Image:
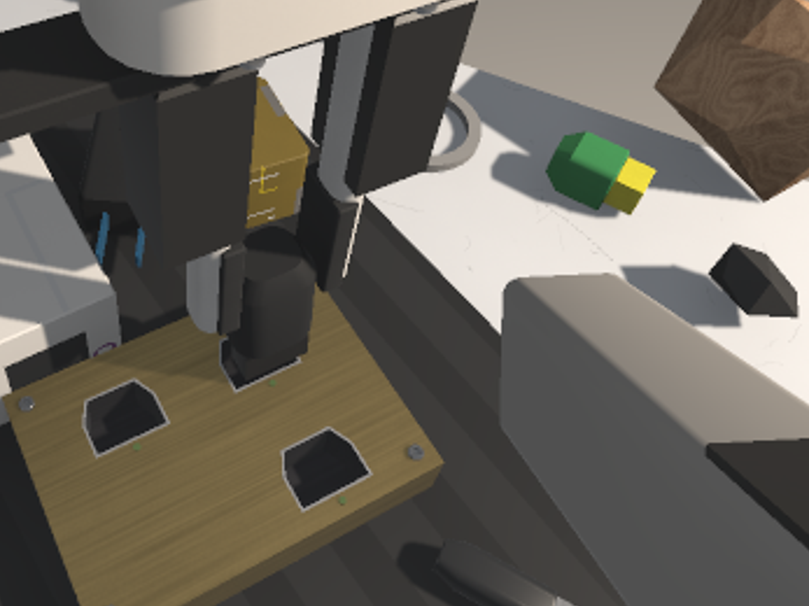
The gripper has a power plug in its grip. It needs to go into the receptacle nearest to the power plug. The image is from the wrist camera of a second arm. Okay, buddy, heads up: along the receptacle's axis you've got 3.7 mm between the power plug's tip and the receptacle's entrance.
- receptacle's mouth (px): (254, 353)
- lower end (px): (264, 346)
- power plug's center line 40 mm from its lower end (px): (266, 266)
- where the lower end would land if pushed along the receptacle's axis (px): (264, 352)
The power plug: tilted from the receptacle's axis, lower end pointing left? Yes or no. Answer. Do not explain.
no
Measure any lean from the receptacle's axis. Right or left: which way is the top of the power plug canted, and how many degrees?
Left, 3 degrees
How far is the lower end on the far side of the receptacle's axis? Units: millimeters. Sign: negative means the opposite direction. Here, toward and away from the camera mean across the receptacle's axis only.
0.7
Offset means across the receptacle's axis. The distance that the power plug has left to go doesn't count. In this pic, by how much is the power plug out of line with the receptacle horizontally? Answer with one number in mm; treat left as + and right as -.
-2.6 mm
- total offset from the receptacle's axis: 2.7 mm
